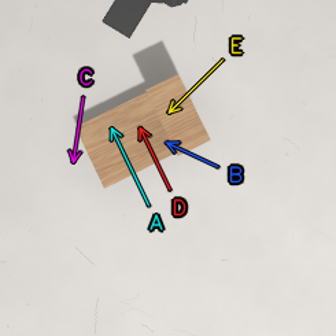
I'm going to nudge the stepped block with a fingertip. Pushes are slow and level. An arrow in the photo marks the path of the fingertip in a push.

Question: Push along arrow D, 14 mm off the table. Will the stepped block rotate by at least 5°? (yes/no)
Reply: yes

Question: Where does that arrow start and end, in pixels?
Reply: From (170, 190) to (140, 128)
